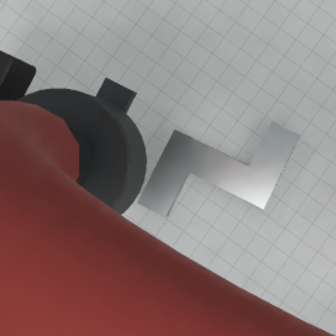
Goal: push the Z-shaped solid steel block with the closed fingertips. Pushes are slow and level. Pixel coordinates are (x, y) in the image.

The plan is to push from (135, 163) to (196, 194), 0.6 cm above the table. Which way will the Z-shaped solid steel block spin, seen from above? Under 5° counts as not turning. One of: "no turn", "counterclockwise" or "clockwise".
counterclockwise
